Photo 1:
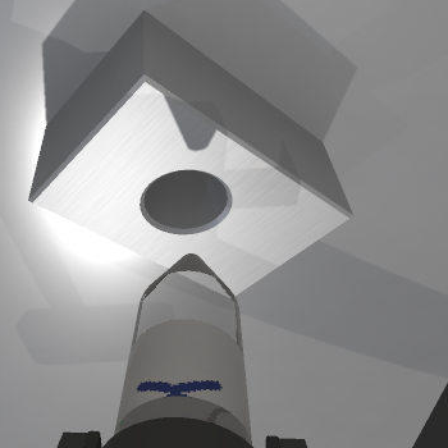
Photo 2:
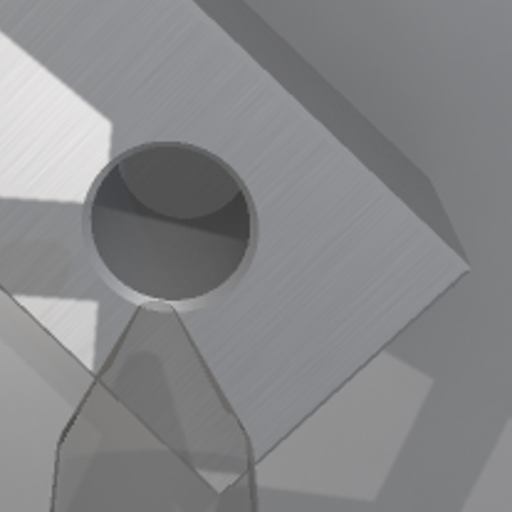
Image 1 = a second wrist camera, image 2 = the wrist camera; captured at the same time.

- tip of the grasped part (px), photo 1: (191, 262)
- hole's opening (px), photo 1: (186, 204)
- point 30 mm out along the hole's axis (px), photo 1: (193, 287)
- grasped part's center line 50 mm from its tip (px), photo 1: (183, 421)
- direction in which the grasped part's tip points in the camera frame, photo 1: [0.06, -0.34, 0.94]
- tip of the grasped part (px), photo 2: (155, 315)
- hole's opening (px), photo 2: (169, 227)
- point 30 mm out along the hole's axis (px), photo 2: (151, 325)
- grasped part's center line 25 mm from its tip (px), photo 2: (154, 492)
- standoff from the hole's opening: 24 mm
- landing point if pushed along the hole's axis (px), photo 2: (169, 240)
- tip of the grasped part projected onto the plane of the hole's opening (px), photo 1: (185, 199)
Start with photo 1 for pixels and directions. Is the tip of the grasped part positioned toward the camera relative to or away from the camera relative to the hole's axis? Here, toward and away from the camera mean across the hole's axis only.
toward
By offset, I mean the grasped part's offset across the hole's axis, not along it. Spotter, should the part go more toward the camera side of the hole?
No
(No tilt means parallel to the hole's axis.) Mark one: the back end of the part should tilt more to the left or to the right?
right
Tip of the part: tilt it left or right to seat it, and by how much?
Left by 4°
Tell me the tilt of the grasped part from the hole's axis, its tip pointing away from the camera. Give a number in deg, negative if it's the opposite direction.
20
